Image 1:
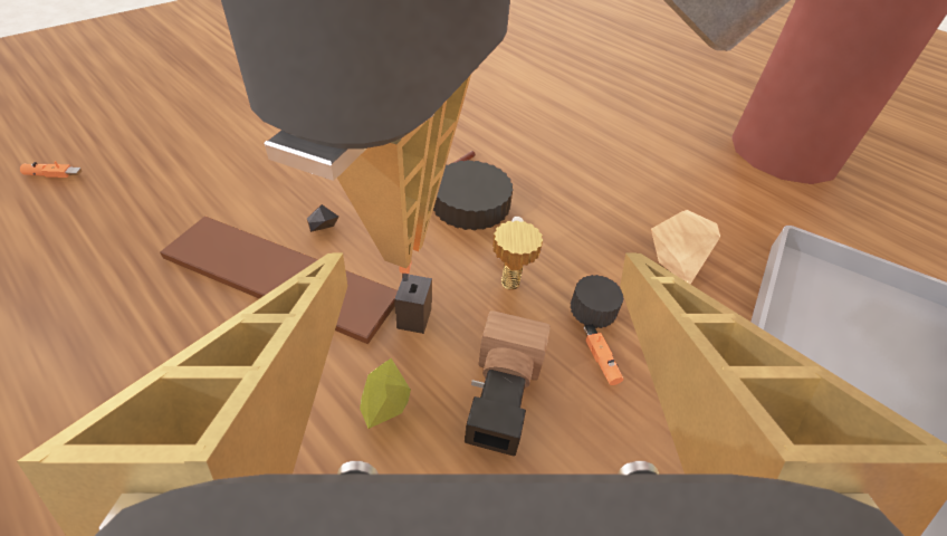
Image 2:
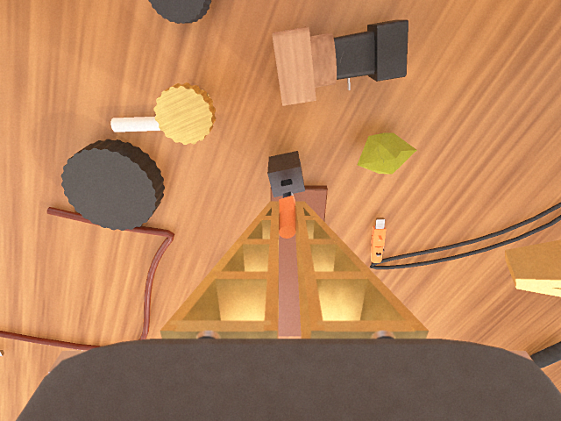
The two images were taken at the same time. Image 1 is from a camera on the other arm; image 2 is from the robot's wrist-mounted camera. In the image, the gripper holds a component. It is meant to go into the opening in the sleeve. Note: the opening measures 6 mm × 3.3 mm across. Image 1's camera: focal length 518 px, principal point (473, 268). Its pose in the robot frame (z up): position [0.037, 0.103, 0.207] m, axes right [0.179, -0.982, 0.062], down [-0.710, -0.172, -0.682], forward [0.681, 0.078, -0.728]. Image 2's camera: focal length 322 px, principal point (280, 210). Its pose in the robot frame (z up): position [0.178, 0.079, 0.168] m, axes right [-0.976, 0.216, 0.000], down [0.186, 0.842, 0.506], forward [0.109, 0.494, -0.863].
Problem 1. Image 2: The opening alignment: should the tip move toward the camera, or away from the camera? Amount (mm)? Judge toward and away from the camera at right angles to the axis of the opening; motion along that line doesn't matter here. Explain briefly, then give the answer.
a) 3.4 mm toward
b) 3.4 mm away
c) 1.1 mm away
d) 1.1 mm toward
Image 2: tip at (287, 194), opening at (286, 182)
Image 1: tip at (406, 277), opening at (413, 288)
Let g be the gap along the axis, d the offset away from image 2's camera, and s the offset to the right in image 2
s ≈ 0.3 mm
In image 2 it looks 5.9 mm out along the axis: 0.43 g + 0.9 d = 5.9
In image 1 it looks 5.2 mm out along the axis: 0.65 g + 0.33 d - 0.68 s = 5.2
Solving: g = 6.6 mm, d = 3.4 mm
Answer: a
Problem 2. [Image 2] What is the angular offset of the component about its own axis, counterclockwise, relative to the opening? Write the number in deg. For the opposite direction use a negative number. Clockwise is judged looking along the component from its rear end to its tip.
6
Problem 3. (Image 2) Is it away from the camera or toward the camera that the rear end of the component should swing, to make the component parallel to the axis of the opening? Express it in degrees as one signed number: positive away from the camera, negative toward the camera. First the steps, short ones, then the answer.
Tip at (287, 194)
30 mm back along its center line: (287, 229)
If it were straight, that would be at (289, 228)
The difference has a component of 0.3 px away from the camera
At about 2.05 px/mm, that's 0.3 / 2.05 = 0.1 mm
Its rear end leans asin(0.1 / 30) = 0° that way
Answer: 0
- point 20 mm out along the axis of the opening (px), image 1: (412, 258)
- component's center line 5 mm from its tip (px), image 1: (405, 269)
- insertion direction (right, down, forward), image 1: [-0.06, 0.68, 0.73]
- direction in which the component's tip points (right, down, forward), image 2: [0.02, -0.51, 0.86]
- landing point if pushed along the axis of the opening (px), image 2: (287, 188)
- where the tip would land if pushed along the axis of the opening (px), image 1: (406, 286)
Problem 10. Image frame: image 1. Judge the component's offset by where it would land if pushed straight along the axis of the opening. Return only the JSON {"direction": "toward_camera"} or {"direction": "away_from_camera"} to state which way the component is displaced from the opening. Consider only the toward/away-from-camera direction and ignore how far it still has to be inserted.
{"direction": "away_from_camera"}
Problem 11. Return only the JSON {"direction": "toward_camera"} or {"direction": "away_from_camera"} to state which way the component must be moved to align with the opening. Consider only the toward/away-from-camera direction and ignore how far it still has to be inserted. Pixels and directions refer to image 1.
{"direction": "toward_camera"}
